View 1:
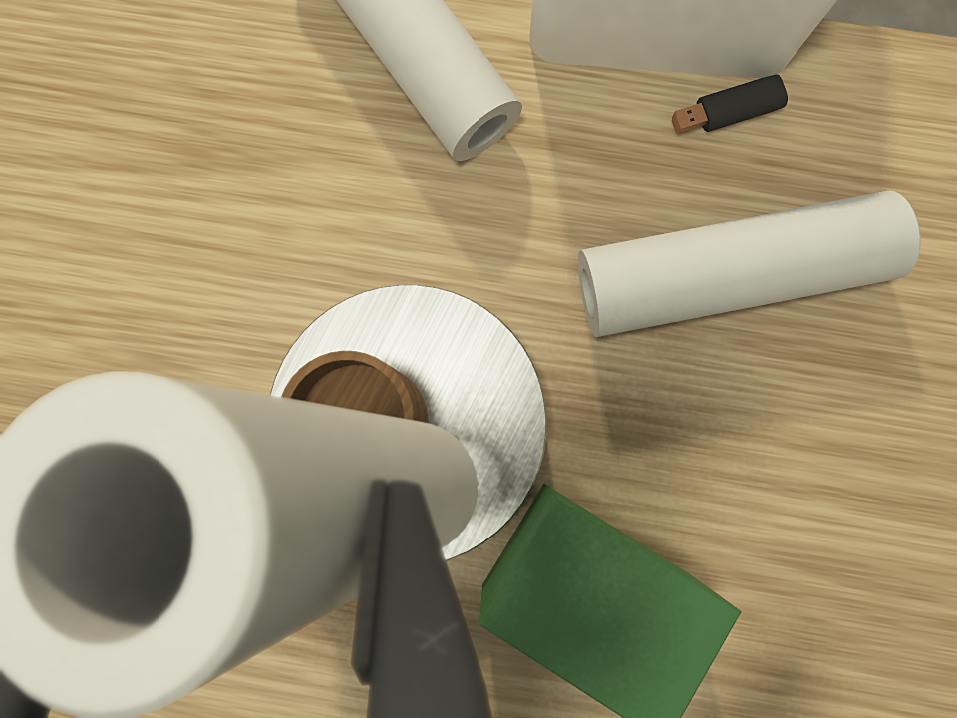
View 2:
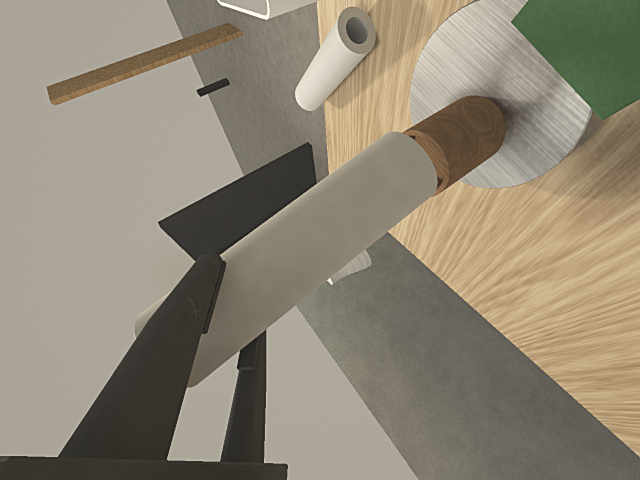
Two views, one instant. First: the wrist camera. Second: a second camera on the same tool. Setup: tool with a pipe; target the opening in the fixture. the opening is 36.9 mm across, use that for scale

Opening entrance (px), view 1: [344, 418]
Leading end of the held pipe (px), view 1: [413, 487]
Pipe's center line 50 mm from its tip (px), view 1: [348, 498]
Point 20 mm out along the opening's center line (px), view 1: [330, 417]
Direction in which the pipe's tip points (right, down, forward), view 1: [0.16, 0.13, 0.98]
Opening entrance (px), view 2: [417, 165]
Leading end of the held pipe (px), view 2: [405, 167]
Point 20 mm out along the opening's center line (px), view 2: [392, 181]
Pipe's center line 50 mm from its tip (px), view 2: [318, 234]
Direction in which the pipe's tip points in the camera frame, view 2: [0.78, -0.61, 0.13]
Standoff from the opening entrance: 3.24 cm
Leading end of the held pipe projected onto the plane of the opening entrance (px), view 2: [453, 136]
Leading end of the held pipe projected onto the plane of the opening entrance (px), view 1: [424, 479]
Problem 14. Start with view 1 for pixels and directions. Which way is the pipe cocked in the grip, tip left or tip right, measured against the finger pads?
Right
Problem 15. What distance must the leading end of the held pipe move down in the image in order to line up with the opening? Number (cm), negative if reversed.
-1.88
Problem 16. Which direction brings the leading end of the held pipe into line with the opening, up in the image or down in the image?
Up
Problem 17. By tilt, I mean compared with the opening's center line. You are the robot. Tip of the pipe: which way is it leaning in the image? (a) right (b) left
a
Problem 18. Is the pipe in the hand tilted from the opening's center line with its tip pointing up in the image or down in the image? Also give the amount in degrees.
Down, 1 deg
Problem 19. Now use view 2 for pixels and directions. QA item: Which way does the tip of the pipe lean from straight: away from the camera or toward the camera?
The tip leans 7° toward the camera.
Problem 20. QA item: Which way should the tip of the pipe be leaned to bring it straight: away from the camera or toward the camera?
The tip should be leaned 7° away from the camera.
